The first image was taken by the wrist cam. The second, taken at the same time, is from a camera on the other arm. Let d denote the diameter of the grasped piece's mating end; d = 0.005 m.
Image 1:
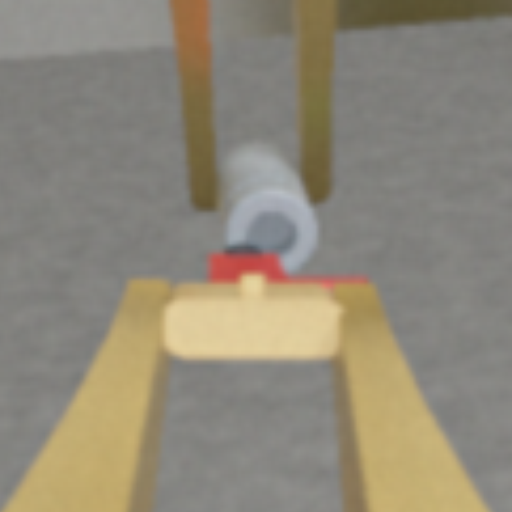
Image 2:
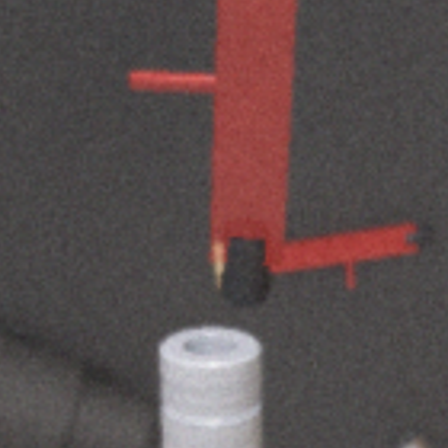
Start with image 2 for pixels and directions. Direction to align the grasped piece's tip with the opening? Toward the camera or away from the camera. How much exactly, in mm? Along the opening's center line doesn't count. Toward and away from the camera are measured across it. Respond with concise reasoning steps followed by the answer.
Image 2: tip at (245,295), opening at (210,344)
Image 1: tip at (242,264), opening at (271,236)
Let g be the gap along the axis, d the offset away from image 2's camera, and s the offset to the right in image 2
s ≈ 3.6 mm
In image 2 it looks 5.0 mm out along the axis: 0.93 g + 0.37 d - 0.01 s = 5.0
In image 1 it looks 2.2 mm out along the axis: 0.3 g + 0.93 d - 0.21 s = 2.2
Solving: g = 4.8 mm, d = 1.6 mm
Final answer: toward, 1.6 mm
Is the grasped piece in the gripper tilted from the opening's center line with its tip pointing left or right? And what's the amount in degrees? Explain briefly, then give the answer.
Tip at (245,295)
30 mm back along its center line: (256,21)
If it were straight, that would be at (242,3)
The difference has a component of 12.4 px right
At about 10.56 px/mm, that's 12.4 / 10.56 = 1.2 mm
Its back end leans asin(1.2 / 30) = 2° that way, so its tip points left
Final answer: left, 2 degrees
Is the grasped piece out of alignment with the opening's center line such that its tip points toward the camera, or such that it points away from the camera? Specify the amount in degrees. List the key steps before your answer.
If it were straight, the grasped piece would be seen about 71° from end-on
It's seen about 58° from end-on
Its back end leans 71 - 58 = 13° toward the camera, so its tip points away from the camera
Final answer: away, 13 degrees
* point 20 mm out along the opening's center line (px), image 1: (287,293)
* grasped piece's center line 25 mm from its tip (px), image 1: (246,286)
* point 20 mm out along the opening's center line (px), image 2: (207,154)
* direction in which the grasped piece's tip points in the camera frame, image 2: [-0.02, 0.86, 0.50]
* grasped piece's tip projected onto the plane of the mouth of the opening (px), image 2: (245,338)
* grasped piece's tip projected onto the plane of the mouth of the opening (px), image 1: (239,252)
